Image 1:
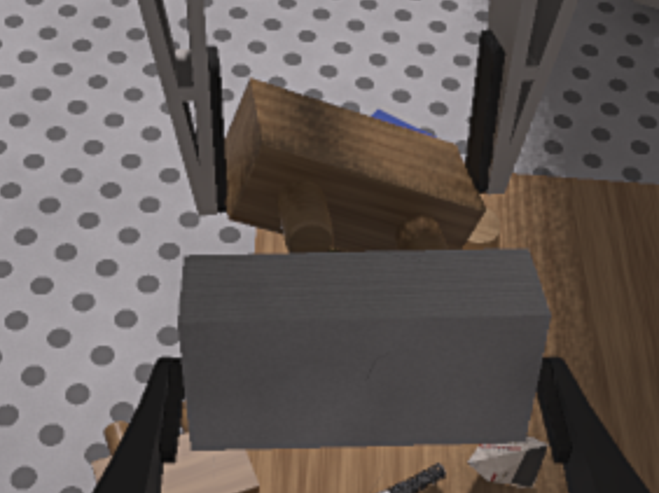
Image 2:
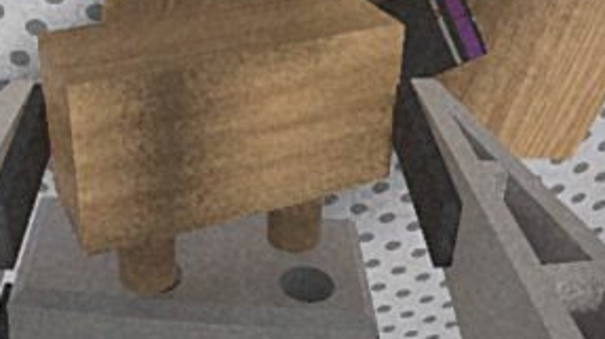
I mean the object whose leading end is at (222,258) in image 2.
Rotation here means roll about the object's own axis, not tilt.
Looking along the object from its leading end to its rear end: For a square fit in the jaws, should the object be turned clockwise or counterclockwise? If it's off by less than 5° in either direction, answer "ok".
Counterclockwise
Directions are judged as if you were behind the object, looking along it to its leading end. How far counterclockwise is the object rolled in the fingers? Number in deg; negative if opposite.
23
